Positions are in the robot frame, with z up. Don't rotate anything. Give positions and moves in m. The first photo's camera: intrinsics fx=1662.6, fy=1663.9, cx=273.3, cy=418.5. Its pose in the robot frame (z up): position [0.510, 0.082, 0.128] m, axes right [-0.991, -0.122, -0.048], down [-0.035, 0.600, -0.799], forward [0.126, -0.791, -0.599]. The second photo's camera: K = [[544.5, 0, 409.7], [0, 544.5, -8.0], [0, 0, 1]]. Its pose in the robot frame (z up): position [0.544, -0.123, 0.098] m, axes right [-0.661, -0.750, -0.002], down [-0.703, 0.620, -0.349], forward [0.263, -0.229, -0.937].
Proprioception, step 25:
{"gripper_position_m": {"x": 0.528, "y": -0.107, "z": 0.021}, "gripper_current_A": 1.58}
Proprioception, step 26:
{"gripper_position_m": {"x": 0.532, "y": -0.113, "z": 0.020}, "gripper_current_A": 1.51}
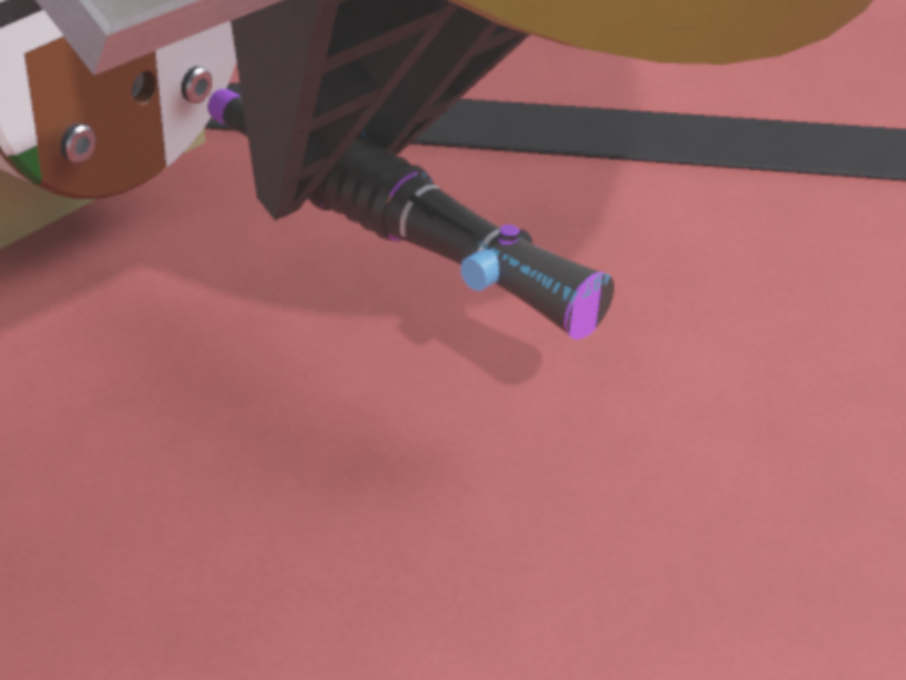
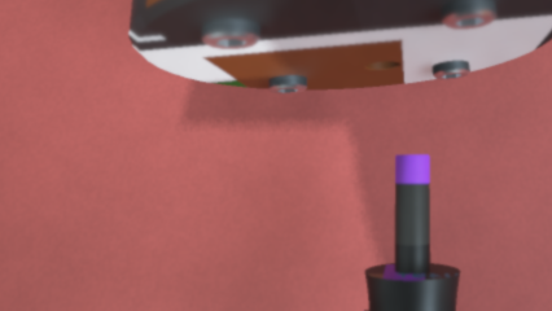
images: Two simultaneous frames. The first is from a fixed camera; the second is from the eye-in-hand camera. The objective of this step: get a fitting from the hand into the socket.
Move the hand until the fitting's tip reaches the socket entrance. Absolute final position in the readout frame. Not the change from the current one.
{"x": 0.543, "y": -0.118, "z": 0.020}
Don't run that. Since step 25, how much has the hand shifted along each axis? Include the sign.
{"x": 0.004, "y": -0.006, "z": -0.001}
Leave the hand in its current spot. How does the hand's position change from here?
{"x": 0.000, "y": 0.000, "z": 0.000}
